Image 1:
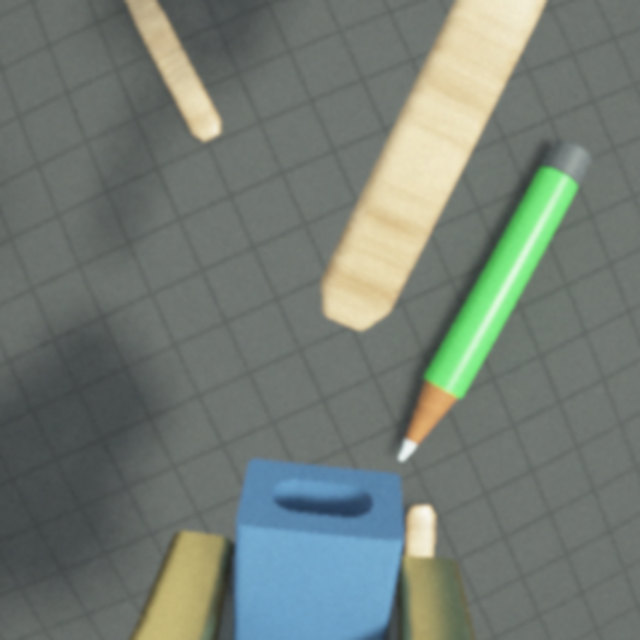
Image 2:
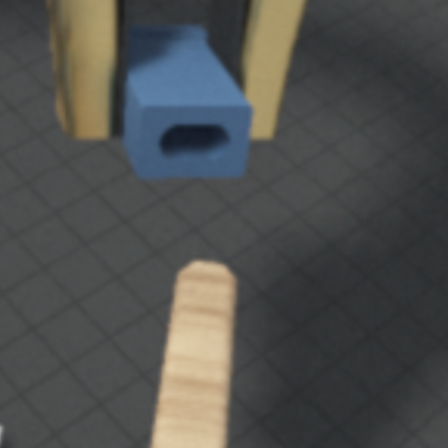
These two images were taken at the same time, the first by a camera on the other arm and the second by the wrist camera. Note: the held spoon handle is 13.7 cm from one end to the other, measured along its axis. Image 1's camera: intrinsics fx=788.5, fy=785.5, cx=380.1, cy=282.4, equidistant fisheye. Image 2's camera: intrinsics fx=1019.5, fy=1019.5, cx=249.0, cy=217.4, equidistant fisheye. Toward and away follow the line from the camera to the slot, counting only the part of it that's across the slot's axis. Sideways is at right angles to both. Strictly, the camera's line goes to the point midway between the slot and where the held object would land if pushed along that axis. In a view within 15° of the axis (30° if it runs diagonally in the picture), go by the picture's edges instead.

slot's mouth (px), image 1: [322, 498]
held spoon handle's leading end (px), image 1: [343, 320]
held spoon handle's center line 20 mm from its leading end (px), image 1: [406, 192]
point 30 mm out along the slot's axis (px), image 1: [346, 291]
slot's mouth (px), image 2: [194, 142]
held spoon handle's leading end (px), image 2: [208, 268]
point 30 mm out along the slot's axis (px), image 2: [238, 221]
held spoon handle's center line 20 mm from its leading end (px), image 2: [201, 335]
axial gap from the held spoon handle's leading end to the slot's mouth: 19.2 mm
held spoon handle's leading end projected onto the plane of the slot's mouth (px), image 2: [183, 215]
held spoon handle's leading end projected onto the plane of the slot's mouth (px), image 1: [330, 435]
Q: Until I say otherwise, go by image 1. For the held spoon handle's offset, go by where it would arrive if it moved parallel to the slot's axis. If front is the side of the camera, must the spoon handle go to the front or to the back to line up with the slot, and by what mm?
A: To the front, 15.8 mm.
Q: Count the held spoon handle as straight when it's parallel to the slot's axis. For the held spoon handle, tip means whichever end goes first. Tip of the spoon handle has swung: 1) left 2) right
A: 1
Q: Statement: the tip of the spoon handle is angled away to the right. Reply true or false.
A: false
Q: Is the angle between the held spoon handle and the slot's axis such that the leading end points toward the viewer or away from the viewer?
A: toward
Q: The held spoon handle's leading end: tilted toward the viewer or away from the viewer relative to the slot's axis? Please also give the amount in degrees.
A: toward, 2°
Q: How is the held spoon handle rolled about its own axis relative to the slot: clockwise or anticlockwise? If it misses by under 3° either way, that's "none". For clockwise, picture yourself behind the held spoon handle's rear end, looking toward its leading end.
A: none
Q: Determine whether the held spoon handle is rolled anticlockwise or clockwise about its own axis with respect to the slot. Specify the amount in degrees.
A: 0°
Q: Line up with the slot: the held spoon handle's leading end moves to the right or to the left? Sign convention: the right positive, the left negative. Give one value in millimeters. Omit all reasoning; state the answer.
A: -0.1
